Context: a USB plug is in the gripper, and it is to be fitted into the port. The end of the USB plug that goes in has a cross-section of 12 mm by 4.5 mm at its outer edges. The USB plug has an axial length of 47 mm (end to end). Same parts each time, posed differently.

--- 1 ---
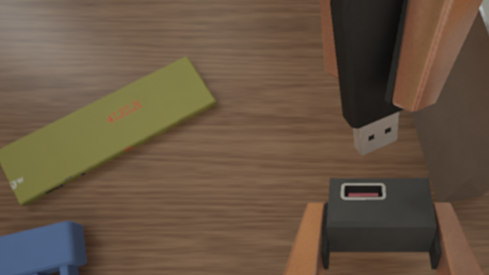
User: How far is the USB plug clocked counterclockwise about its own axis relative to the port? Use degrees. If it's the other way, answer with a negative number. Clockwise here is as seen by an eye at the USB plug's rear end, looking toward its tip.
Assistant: 27.9
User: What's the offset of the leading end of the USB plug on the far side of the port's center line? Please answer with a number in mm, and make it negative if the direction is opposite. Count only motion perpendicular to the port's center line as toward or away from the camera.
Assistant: 4
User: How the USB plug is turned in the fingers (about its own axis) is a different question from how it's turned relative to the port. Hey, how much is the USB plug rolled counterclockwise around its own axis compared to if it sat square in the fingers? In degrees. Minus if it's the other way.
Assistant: -21.1
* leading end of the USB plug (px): (375, 143)

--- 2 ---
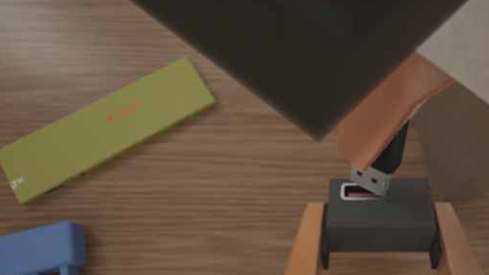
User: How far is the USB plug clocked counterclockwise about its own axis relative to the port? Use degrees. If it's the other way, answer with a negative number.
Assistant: -32.2
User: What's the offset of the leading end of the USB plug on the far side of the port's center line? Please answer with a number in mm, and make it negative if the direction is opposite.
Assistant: 1
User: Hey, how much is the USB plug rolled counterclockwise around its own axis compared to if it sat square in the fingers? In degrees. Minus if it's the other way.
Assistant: 0.0
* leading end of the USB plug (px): (369, 184)

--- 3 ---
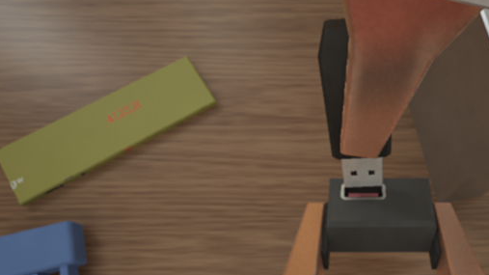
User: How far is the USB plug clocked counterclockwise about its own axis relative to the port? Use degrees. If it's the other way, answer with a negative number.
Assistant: 0.0
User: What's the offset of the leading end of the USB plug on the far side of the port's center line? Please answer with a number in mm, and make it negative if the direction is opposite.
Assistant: 0
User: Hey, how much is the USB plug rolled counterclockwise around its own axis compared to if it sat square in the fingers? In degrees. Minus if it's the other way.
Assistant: 0.2
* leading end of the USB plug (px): (363, 182)

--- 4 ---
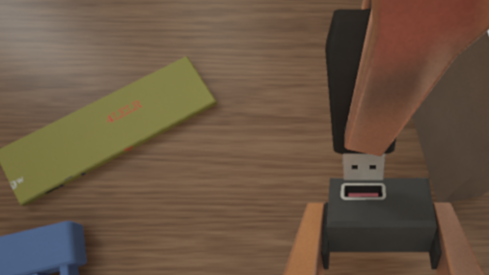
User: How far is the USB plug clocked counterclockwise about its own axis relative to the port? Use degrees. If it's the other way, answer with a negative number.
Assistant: 0.0
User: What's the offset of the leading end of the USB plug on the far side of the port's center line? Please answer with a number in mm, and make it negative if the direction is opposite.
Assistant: 0
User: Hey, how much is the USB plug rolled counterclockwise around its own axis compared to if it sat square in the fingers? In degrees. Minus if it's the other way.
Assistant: 0.0
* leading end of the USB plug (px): (363, 175)

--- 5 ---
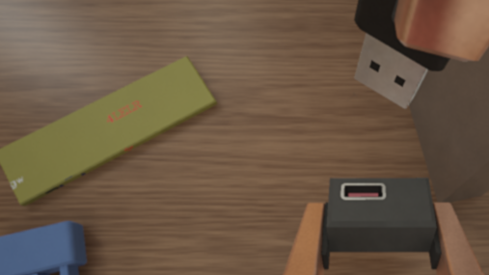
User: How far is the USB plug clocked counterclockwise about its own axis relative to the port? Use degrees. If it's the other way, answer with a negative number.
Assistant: -27.8
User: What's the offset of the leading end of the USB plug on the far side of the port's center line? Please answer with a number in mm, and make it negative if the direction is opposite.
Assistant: -12
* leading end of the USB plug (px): (384, 87)

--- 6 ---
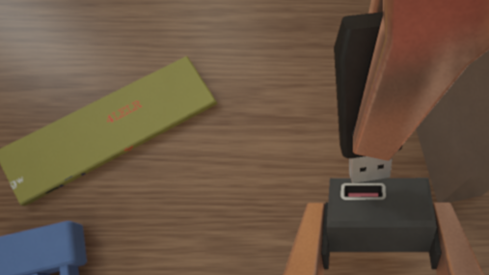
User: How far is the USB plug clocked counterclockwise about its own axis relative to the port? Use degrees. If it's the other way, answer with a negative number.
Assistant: 11.7
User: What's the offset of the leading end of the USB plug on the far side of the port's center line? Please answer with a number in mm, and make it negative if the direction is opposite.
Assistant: 0
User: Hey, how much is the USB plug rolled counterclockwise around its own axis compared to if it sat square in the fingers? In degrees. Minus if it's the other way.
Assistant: 11.7
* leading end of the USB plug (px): (369, 175)
